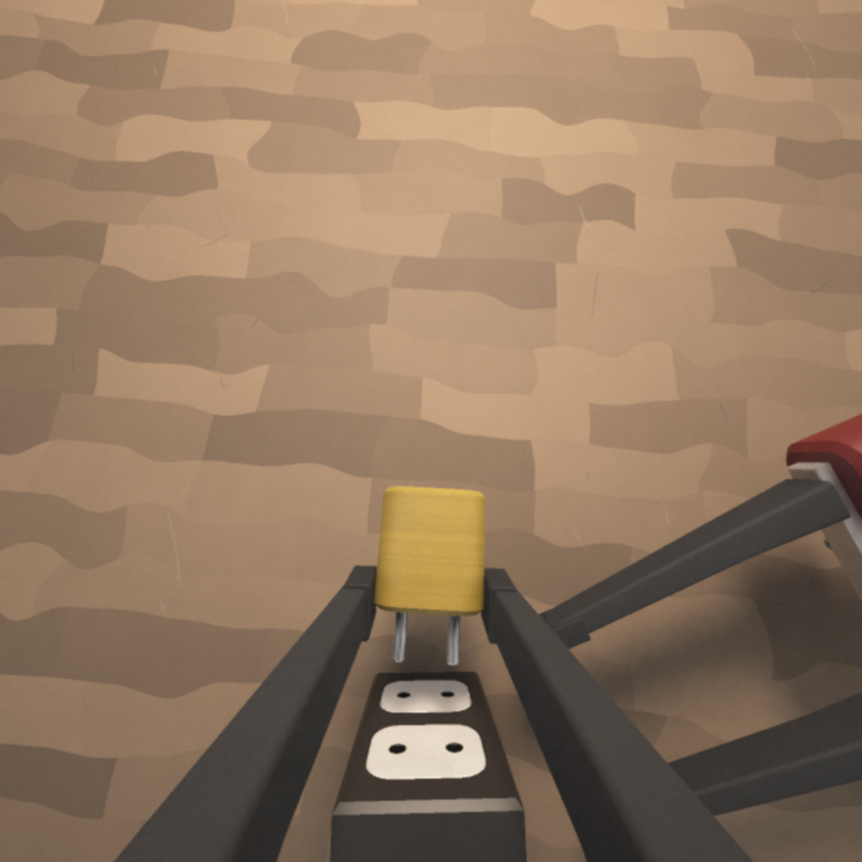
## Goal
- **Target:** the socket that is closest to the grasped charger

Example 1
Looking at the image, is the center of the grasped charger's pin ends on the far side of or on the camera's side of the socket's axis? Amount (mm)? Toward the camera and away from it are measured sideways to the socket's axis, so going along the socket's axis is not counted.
1 mm to the far side
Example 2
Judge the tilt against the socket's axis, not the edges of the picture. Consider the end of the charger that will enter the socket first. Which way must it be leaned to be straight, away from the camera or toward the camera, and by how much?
Away from the camera, 3°
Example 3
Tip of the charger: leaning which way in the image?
Left
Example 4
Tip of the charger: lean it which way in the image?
Right
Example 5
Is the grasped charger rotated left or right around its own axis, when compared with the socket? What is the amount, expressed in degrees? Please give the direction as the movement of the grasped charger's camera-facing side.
0°
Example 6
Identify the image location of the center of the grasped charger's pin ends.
x=425, y=662
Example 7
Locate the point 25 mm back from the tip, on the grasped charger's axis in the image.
x=429, y=586
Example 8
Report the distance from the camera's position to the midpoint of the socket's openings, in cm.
17.0 cm
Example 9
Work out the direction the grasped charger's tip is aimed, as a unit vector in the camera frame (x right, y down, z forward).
[-0.06, 0.96, -0.26]
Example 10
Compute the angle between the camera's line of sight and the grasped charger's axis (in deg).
75
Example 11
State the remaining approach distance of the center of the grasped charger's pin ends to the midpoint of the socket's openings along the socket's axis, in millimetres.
26 mm
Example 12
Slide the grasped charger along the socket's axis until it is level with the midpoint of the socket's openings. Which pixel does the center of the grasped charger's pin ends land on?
x=426, y=746
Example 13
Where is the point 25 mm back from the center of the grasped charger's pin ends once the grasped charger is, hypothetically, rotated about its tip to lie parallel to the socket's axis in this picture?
x=424, y=586
